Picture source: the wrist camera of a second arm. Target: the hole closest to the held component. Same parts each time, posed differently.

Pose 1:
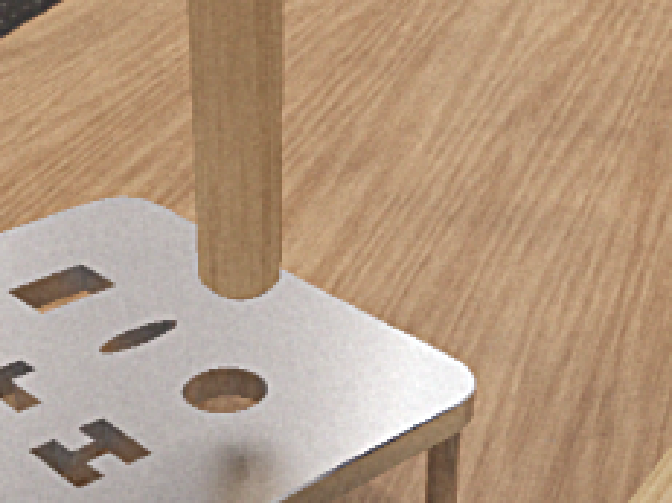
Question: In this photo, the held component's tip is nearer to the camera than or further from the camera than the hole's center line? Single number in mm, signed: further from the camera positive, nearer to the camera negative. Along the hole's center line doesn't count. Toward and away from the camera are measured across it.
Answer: 4.8

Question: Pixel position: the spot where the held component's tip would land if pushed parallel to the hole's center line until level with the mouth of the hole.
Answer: (244, 371)

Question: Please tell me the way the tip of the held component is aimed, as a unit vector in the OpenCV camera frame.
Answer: [-0.06, 0.76, 0.65]

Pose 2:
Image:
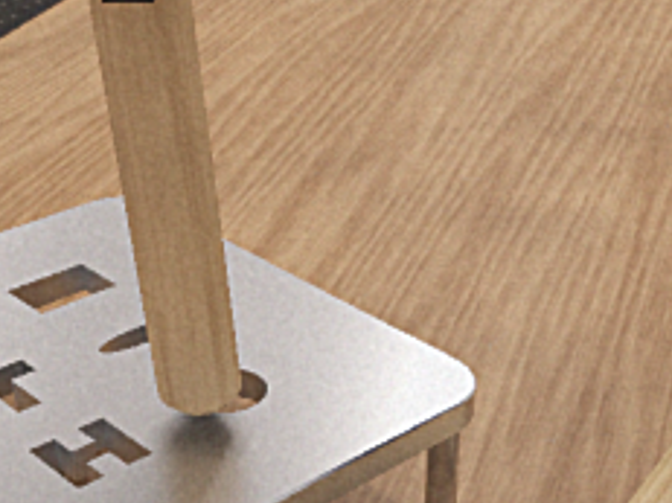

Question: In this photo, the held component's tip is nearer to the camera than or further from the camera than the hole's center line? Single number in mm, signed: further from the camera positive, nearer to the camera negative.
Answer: -5.6

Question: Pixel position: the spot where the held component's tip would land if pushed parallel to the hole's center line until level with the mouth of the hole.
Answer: (202, 412)

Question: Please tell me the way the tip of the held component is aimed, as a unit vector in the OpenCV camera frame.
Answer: [0.04, 0.78, 0.62]

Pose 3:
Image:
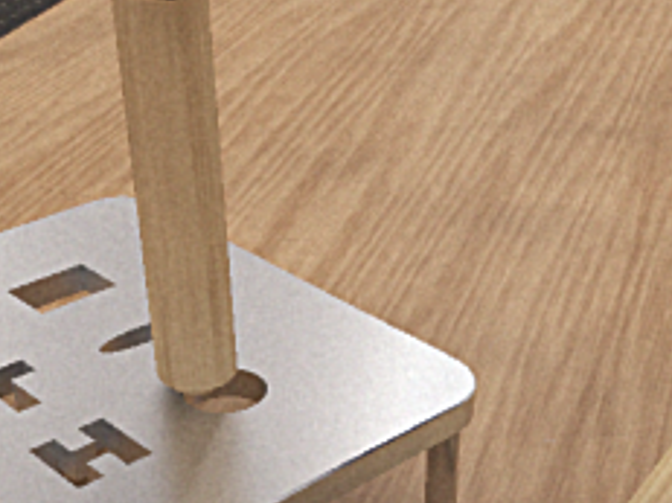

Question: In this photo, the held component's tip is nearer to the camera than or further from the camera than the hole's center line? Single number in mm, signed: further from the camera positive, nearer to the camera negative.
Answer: 2.6

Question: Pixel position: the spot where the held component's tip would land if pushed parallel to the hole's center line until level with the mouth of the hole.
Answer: (198, 382)

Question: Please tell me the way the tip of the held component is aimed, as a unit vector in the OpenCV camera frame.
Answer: [0.00, 0.78, 0.62]

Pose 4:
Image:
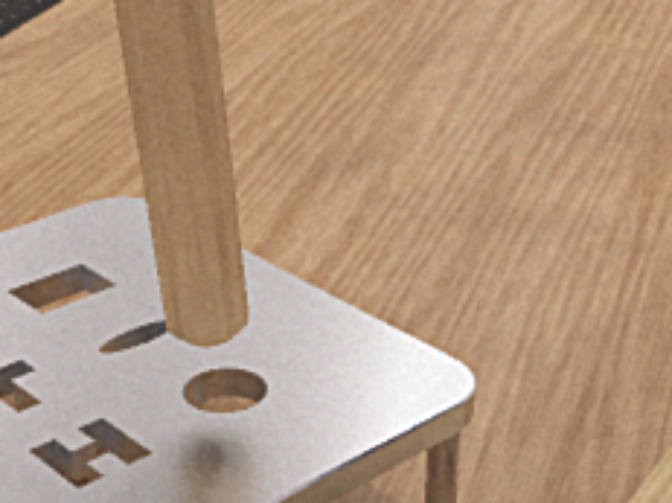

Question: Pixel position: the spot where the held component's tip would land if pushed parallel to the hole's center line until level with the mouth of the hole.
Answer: (213, 390)

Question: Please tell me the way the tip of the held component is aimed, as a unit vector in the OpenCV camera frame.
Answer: [0.03, 0.77, 0.64]
